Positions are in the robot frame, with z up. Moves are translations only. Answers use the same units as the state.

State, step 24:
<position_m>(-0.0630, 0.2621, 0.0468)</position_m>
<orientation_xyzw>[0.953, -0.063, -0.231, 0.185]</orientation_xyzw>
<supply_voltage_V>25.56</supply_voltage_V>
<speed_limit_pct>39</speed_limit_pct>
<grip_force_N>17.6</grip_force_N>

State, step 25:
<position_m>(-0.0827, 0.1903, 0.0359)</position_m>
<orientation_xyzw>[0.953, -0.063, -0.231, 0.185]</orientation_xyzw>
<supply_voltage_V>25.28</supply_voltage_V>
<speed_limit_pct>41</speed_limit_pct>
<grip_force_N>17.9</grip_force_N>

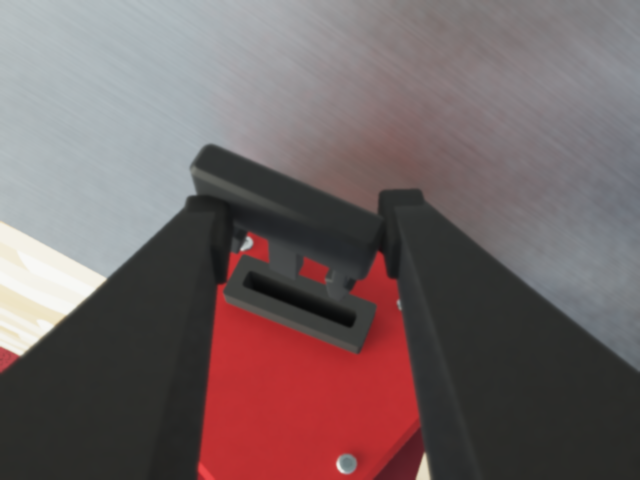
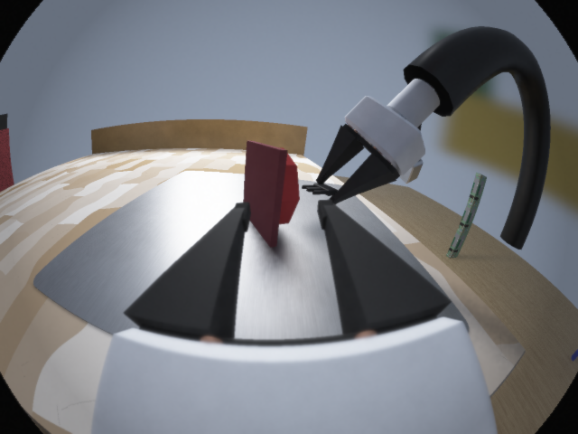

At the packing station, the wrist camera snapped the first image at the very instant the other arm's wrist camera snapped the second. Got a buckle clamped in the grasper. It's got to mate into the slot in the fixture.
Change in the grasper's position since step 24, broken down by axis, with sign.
(-0.0197, -0.0718, -0.0109)
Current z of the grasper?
0.0359
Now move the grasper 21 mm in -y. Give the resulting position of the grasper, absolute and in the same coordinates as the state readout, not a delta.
(-0.0827, 0.1693, 0.0359)
